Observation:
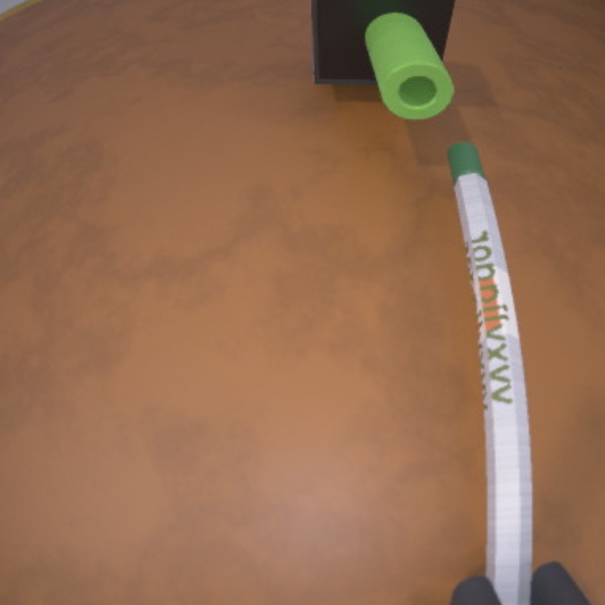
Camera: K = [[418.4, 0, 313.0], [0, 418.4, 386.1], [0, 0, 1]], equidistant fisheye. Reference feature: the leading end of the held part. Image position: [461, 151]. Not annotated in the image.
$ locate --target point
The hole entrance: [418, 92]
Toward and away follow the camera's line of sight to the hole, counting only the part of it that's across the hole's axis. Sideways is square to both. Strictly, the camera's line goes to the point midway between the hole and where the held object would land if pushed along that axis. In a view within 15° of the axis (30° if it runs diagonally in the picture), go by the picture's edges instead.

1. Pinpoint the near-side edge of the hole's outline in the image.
[411, 78]
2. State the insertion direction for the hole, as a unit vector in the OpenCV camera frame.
[-0.03, -0.95, 0.31]
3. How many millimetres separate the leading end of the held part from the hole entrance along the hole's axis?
2.3 mm
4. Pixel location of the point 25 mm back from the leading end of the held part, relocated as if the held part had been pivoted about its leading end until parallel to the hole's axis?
[482, 209]
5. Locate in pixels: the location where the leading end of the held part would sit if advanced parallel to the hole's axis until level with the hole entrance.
[460, 146]
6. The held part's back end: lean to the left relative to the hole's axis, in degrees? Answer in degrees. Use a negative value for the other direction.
+4
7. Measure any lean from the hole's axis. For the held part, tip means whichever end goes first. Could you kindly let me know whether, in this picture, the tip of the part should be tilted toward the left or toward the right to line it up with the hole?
The tip should be tilted toward the left.
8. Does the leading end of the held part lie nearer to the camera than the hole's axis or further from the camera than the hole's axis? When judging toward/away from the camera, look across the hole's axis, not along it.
Further
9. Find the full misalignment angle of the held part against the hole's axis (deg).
4°
